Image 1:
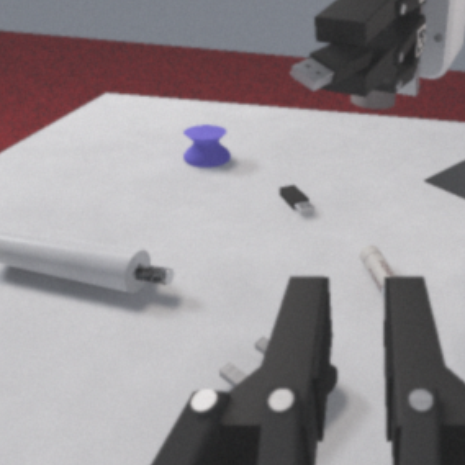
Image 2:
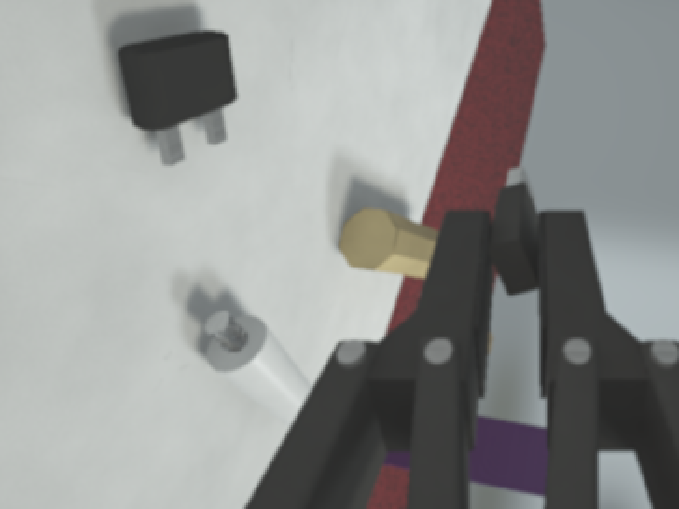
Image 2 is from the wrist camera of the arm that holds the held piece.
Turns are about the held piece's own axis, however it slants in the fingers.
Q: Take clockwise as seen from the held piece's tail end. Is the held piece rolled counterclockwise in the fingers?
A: Yes

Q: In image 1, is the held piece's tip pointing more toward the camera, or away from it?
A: Toward

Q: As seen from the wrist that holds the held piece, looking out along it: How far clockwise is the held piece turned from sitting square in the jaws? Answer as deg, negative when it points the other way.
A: -20

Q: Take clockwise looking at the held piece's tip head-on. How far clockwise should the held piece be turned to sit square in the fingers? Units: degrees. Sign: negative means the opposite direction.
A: -20

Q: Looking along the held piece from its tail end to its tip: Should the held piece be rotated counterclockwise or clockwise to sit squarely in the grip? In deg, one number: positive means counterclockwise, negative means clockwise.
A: -20
